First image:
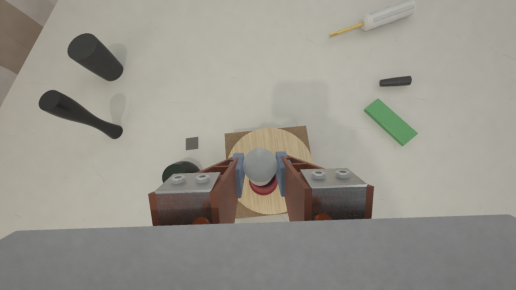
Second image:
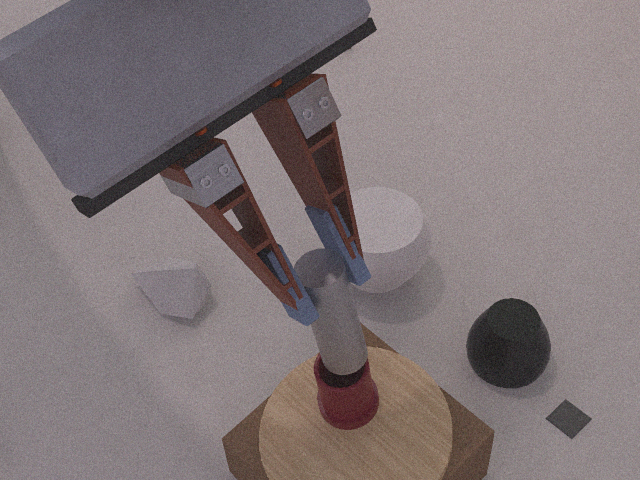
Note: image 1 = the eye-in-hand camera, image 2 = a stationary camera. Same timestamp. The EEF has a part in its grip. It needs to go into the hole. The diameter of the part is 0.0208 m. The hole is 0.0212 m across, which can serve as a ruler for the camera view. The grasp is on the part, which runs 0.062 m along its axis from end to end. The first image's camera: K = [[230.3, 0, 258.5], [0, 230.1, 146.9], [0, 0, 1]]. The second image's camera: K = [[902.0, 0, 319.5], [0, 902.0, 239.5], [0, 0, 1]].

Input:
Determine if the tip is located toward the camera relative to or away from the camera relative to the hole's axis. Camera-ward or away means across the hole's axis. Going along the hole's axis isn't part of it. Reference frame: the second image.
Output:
away

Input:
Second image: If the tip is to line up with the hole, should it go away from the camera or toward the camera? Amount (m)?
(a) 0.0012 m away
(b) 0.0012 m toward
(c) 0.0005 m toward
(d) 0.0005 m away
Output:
b

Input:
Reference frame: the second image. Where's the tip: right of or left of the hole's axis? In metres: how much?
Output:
right, 0.0027 m

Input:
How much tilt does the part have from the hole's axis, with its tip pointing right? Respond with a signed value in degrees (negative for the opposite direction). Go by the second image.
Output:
3

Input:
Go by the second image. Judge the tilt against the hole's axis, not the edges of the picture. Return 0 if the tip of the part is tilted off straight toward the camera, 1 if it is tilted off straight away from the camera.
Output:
0

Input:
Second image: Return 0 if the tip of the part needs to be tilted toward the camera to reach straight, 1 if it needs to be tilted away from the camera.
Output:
1
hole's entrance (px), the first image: (263, 175)
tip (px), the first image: (260, 173)
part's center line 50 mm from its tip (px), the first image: (260, 167)
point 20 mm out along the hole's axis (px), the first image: (263, 170)
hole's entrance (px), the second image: (341, 366)
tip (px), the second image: (345, 355)
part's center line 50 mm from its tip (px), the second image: (324, 286)
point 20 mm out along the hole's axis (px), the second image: (336, 343)
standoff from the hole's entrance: 0.0065 m
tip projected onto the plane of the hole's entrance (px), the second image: (346, 362)
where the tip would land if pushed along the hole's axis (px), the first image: (260, 174)
